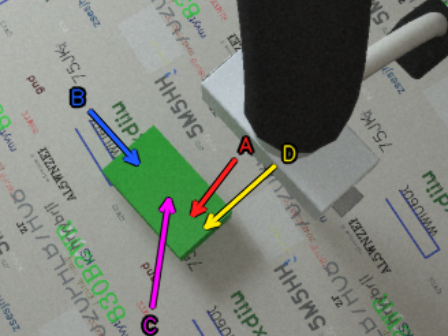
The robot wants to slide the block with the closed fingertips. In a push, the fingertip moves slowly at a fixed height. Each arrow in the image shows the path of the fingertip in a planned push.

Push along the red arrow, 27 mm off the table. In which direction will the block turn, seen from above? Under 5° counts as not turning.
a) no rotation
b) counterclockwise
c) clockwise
c
